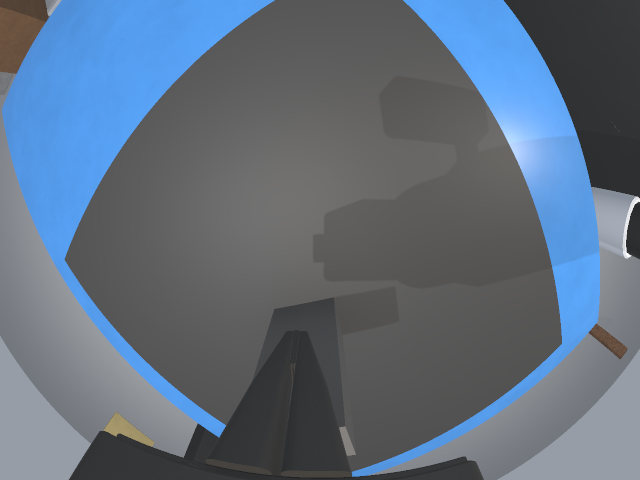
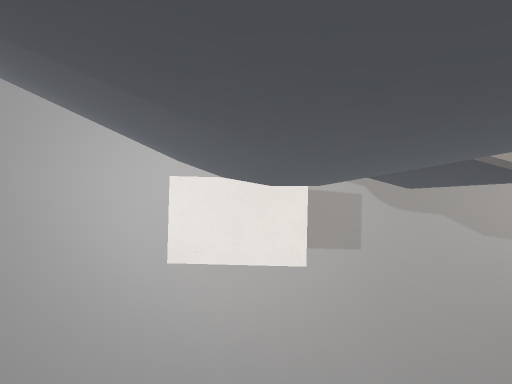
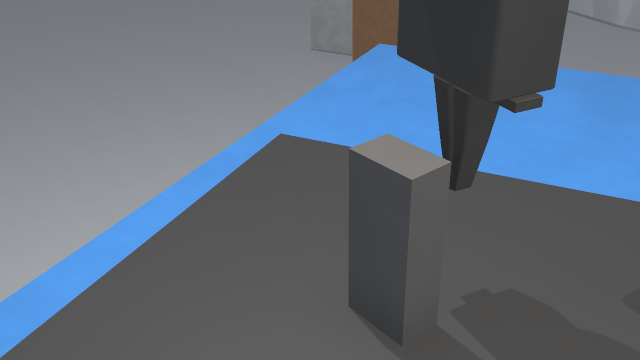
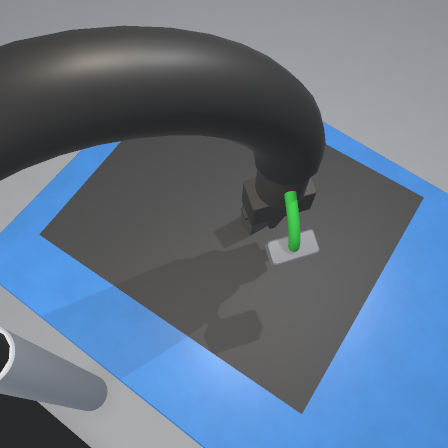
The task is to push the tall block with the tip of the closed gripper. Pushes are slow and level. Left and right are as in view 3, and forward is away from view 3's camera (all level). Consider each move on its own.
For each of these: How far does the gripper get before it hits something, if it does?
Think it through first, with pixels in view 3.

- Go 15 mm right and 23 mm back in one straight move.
Path of the gripper's tip: (458, 187) to (493, 206)
Height above the table: 81 mm to 81 mm
Nothing is in the way.
Answer: All the way

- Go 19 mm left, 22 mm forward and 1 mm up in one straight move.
Path of the gripper's tip: (458, 187) to (421, 167)
Height above the table: 81 mm to 82 mm
Nothing is in the way.
Answer: All the way

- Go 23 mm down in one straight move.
Path of the gripper's tip: (458, 187) to (454, 220)
Height above the table: 81 mm to 57 mm
Nothing is in the way.
Answer: All the way
